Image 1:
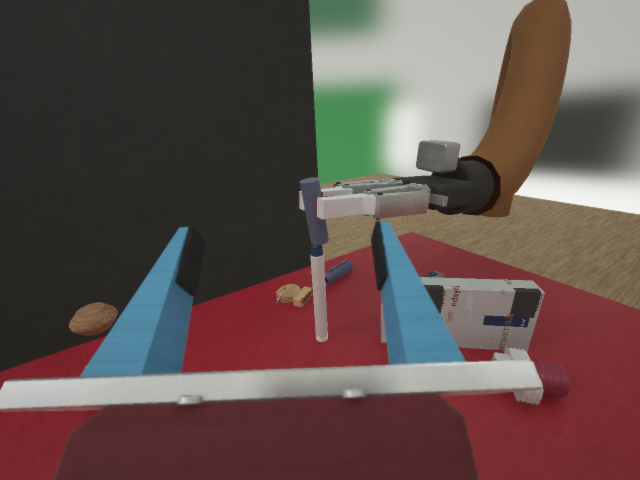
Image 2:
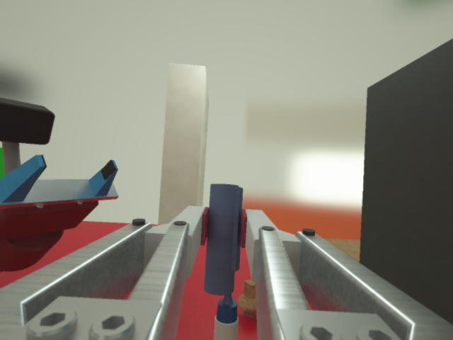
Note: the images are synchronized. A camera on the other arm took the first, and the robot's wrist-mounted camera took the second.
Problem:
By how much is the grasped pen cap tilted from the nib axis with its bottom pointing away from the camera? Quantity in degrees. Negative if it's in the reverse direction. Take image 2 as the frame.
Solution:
-7
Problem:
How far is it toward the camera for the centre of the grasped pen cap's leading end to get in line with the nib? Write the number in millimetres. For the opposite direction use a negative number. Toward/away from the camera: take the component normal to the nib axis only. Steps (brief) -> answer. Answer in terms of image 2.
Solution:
Image 2: bottom at [218, 290], nib at [228, 293]
Image 1: bottom at [320, 241], nib at [316, 241]
Let g be the gap along the axis, d the offset away from image 2's camera, and s the offset to the right in image 2
s ≈ -5.1 mm
In image 2 it looks 1.2 mm out along the axis: 0.91 g + 0.42 d + 0.01 s = 1.2
In image 1 it looks 3.4 mm across the axis (right is positive): -0.88 d - 0.47 s = 3.4
Solving: g = 1.9 mm, d = -1.1 mm
Answer: -1.1
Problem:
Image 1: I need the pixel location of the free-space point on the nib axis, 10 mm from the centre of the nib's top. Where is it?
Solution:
[315, 231]
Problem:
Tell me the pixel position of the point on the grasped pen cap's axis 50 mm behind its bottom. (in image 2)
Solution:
[224, 195]
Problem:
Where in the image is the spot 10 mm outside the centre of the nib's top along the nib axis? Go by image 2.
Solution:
[229, 274]
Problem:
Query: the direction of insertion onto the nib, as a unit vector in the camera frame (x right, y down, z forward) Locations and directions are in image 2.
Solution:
[-0.06, 1.00, -0.03]
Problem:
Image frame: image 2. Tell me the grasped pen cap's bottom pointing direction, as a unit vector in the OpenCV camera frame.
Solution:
[-0.05, 0.99, -0.15]
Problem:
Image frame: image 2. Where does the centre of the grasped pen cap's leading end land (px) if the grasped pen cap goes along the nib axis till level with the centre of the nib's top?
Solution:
[218, 293]
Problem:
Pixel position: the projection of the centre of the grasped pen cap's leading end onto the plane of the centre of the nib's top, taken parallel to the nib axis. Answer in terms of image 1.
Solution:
[320, 243]
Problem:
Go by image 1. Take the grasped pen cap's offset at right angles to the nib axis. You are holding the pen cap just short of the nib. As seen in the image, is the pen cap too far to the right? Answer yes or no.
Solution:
Yes
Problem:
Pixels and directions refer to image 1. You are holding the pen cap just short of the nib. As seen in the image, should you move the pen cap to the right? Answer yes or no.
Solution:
No
